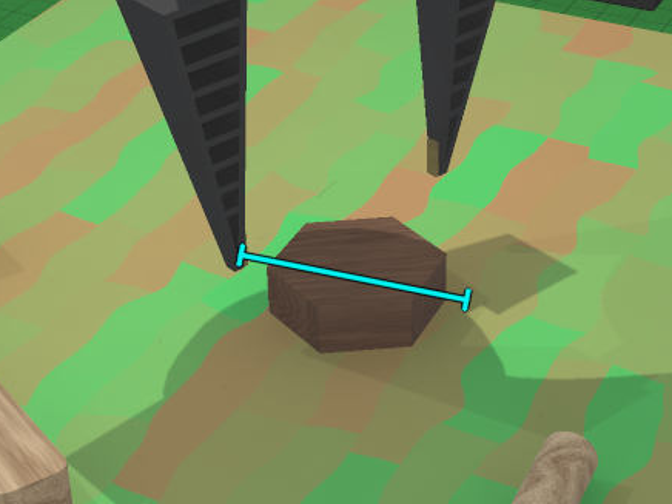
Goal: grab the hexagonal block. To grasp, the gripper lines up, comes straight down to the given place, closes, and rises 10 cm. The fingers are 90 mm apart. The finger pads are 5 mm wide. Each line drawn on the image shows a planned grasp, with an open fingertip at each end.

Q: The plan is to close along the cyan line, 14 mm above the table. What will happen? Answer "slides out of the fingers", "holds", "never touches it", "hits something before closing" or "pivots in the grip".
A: holds
